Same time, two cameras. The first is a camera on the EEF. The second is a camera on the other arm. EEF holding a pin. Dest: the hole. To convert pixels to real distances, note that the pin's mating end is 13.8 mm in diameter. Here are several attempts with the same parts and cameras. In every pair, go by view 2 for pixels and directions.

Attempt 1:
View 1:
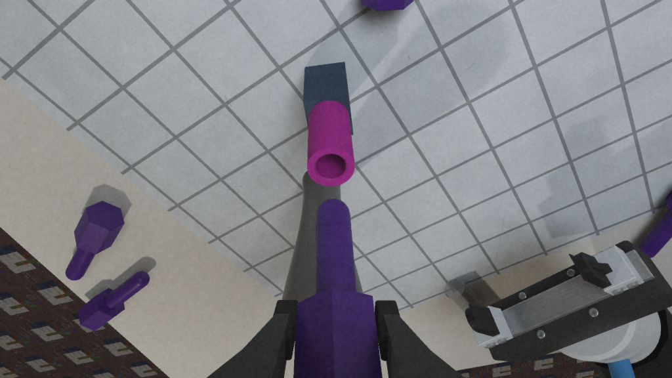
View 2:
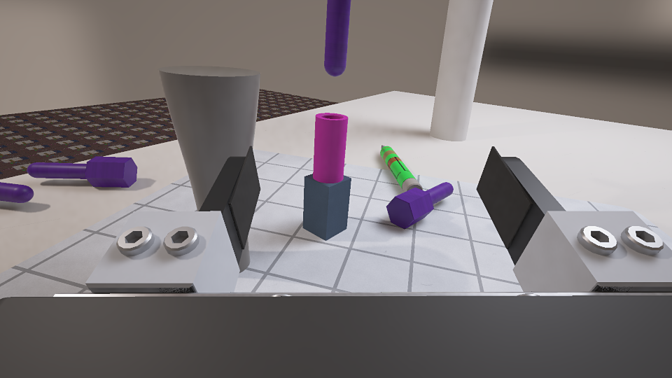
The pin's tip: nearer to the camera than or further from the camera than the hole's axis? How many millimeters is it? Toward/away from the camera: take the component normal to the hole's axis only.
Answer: 0 mm
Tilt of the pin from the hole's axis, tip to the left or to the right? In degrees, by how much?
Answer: 0.0 degrees
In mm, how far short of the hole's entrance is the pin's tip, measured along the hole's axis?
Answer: 25 mm

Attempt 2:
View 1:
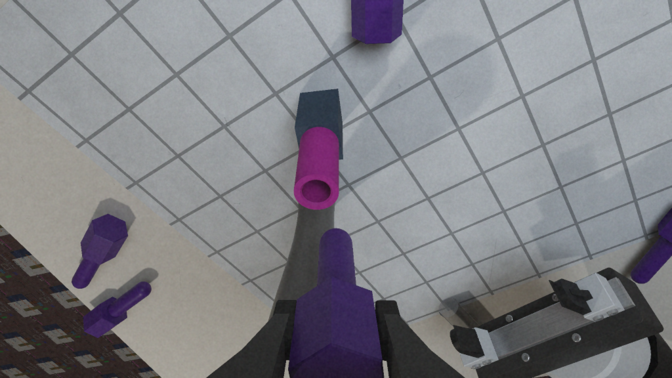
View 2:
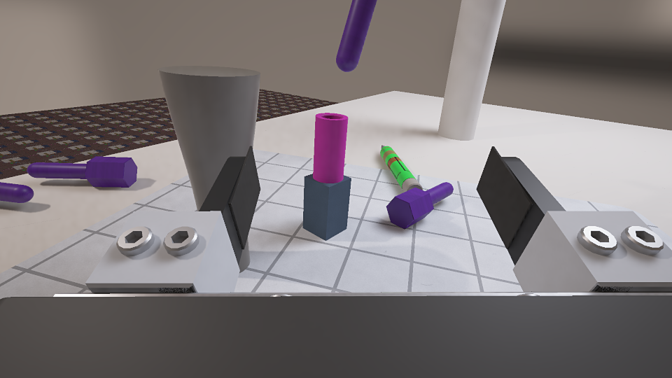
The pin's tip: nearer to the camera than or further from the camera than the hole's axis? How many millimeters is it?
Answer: Nearer, 8 mm
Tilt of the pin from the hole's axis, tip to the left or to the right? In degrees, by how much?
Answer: Left, 12.8 degrees
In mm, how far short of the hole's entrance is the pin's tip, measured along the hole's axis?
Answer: 30 mm

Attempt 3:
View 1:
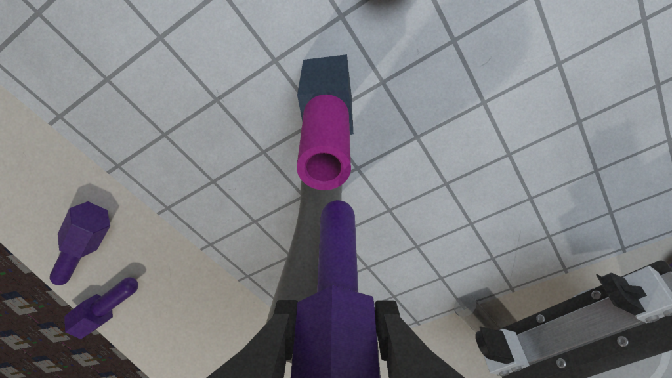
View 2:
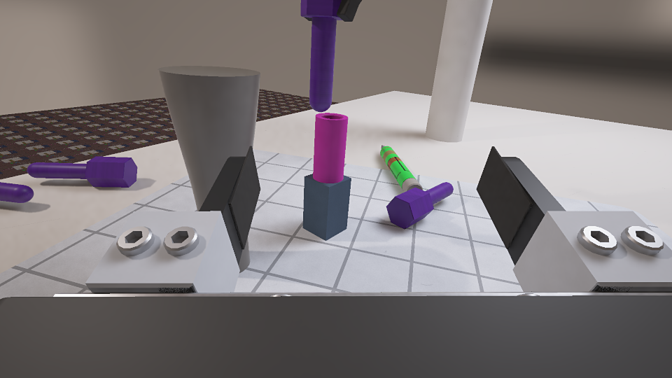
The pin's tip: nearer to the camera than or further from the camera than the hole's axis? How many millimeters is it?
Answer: Nearer, 14 mm
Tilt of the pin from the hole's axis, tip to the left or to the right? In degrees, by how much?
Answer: 0.0 degrees
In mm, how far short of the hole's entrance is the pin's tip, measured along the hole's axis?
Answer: 5 mm
